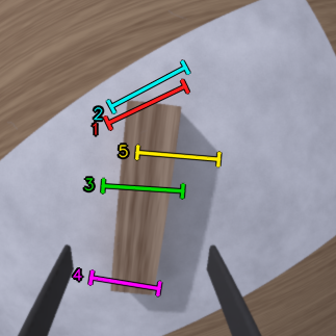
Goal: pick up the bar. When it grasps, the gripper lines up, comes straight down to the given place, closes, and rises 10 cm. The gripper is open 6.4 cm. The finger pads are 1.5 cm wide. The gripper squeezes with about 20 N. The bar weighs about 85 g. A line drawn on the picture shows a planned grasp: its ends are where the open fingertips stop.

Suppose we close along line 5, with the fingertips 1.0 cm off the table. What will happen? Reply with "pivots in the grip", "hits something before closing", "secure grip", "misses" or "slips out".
hits something before closing
